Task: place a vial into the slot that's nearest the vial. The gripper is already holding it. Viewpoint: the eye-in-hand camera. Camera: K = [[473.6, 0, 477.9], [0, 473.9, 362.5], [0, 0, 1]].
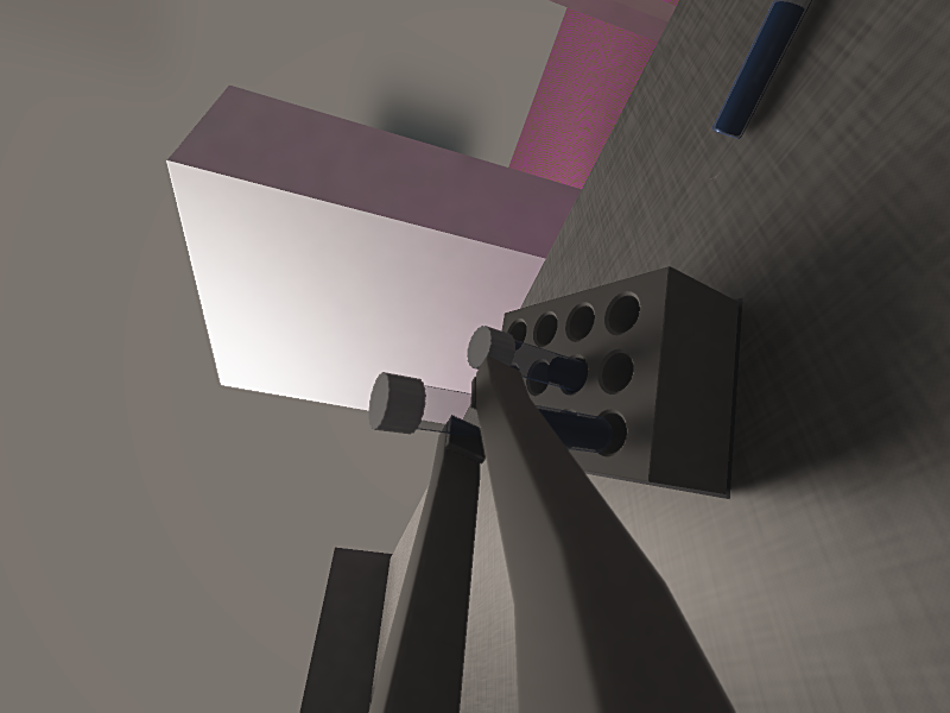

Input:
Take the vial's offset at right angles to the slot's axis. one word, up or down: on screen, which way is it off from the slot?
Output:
down

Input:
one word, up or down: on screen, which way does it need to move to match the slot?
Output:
up

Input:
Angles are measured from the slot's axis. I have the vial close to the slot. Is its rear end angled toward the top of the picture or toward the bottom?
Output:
Bottom

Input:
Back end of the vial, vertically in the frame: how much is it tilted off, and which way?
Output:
2.7°, down
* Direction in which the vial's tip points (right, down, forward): [0.86, 0.19, 0.48]
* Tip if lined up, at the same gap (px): (602, 431)
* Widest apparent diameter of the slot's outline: 41 px
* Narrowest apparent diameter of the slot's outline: 31 px
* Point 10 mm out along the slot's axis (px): (587, 428)
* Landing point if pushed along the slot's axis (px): (606, 436)
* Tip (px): (600, 435)
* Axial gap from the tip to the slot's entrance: 3 mm
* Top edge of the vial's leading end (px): (603, 419)

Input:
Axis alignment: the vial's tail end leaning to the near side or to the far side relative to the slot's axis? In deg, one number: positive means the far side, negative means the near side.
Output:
1.5

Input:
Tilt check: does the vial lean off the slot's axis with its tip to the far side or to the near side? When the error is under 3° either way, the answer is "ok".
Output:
ok
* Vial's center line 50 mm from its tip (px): (475, 415)
